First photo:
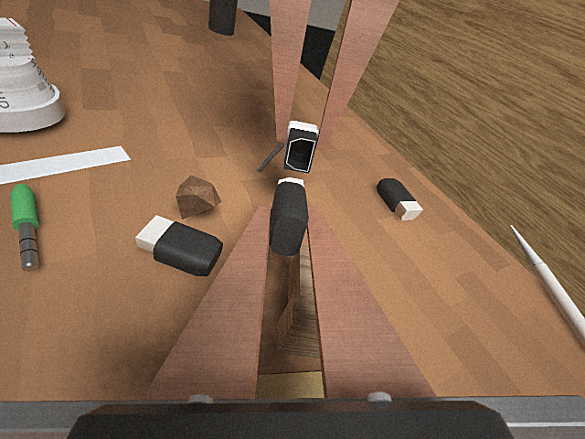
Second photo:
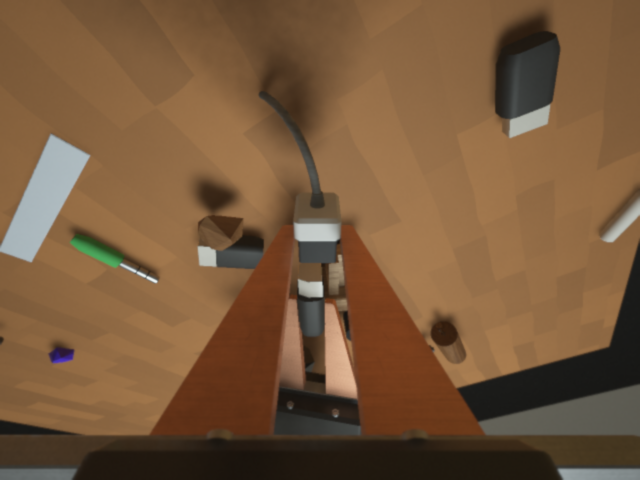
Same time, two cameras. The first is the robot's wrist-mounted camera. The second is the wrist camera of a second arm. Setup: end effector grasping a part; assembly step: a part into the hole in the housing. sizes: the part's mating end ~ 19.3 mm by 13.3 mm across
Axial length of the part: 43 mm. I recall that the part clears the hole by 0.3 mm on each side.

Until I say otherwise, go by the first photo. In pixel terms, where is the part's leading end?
[287, 192]
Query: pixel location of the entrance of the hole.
[299, 154]
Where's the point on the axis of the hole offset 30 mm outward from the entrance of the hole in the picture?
[299, 177]
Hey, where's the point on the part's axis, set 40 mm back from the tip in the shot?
[288, 233]
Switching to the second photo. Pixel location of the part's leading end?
[309, 271]
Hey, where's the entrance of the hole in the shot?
[317, 247]
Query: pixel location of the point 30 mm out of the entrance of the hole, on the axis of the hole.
[317, 290]
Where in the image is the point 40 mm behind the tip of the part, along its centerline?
[312, 320]
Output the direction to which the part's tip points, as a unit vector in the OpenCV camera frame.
[-0.03, -0.85, -0.53]
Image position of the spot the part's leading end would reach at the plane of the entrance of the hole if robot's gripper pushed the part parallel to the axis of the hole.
[309, 232]
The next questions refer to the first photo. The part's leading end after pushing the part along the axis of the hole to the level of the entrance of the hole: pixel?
[289, 171]
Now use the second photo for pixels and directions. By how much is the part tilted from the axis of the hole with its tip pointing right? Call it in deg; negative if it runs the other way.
-1
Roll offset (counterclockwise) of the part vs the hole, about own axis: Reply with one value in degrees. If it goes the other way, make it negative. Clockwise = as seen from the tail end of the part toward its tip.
-2
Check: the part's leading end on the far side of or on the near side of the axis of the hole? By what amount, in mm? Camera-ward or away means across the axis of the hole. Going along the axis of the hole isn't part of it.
far side, 13 mm
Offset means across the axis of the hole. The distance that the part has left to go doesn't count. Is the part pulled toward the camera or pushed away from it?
pushed
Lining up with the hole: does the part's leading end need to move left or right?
right
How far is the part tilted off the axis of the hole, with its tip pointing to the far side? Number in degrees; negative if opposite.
+4
